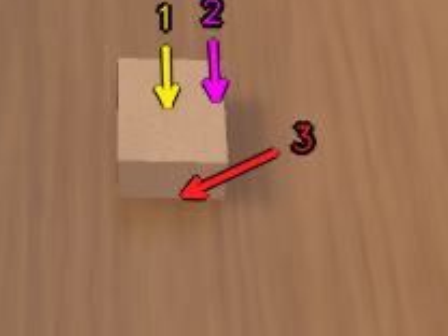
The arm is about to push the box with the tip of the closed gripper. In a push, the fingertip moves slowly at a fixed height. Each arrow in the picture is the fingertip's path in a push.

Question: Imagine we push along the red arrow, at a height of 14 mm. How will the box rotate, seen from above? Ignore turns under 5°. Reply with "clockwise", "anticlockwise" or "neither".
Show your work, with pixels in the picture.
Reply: The push goes from (274, 152) to (185, 194).
In the picture, it goes mostly left.
The center of mass is at (169, 127).
The push's line passes below the center of mass.
Pushing left, below the center of mass, turns it clockwise.
Answer: clockwise
